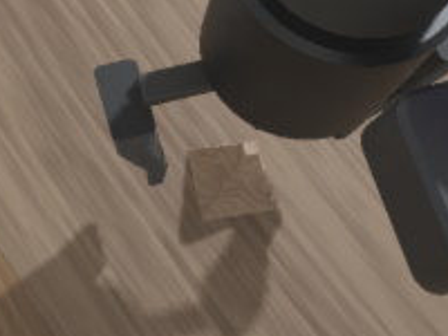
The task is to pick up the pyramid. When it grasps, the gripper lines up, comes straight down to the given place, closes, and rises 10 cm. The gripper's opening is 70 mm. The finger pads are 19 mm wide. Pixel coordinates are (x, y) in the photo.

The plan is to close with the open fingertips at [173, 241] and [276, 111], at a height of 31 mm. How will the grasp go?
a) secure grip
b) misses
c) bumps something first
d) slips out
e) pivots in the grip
a
